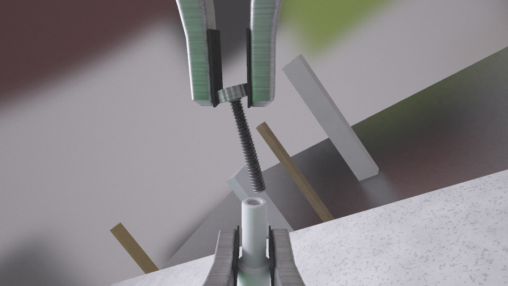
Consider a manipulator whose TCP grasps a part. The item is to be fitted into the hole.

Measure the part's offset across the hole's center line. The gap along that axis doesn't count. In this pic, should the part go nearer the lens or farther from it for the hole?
Farther

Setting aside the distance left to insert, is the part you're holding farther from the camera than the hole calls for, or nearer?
Nearer

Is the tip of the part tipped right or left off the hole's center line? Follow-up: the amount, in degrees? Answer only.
Right, 16°

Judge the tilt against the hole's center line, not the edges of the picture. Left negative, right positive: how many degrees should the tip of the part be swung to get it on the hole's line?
-16°

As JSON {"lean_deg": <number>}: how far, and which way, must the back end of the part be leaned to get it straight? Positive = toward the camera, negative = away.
{"lean_deg": 3}

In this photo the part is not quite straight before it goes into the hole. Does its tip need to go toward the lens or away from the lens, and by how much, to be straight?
Away from the lens, 3°

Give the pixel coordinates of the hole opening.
(254, 201)

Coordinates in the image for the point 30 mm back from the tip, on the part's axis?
(233, 92)

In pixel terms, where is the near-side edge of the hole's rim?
(254, 204)

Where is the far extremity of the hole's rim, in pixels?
(254, 198)

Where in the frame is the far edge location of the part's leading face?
(260, 188)

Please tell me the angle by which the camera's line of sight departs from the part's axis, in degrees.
71°

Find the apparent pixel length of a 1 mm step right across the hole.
3.2

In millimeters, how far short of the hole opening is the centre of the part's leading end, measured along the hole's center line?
5 mm

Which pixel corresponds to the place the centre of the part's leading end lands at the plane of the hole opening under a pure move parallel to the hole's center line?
(260, 206)
